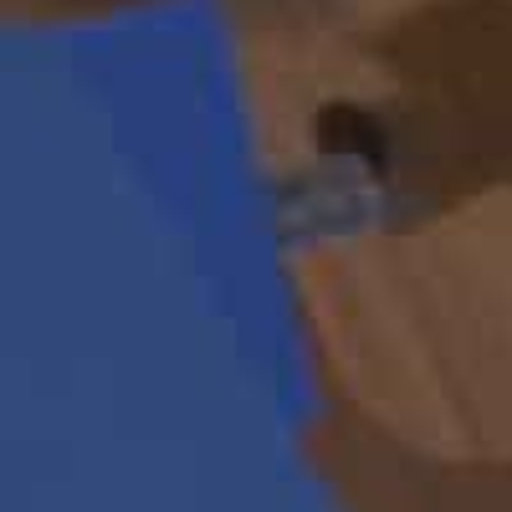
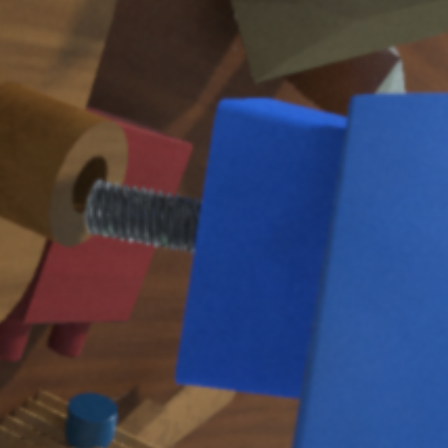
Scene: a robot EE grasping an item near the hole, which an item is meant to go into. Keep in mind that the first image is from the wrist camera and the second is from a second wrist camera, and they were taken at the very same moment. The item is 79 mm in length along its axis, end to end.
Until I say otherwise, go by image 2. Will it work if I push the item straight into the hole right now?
Not yet. Swing the item's tail end 12.3° down in the image and 11.0° towards the camera, pivoting on its tip. Shift the item 2 mm up in the image and 3 mm away from the camera. Then push it straight in.
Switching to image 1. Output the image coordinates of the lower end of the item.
(353, 195)
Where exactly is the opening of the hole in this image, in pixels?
(350, 145)
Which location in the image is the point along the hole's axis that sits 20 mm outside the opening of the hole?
(134, 255)
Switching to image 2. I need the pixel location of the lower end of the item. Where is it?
(93, 206)
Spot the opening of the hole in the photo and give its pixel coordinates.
(90, 184)
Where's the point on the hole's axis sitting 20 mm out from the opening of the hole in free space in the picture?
(248, 252)
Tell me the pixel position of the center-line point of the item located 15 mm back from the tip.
(229, 232)
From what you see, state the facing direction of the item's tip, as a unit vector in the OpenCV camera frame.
[-0.97, -0.19, 0.17]
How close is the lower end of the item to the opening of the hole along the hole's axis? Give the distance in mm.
3 mm
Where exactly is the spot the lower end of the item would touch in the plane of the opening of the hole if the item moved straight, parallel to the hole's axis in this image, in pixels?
(71, 197)
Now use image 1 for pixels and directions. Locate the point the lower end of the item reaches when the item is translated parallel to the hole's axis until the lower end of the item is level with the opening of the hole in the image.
(383, 180)
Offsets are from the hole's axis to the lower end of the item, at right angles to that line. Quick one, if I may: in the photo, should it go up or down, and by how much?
Up, 3 mm
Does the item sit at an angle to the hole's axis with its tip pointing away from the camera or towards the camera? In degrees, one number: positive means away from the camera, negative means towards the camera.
-8.2
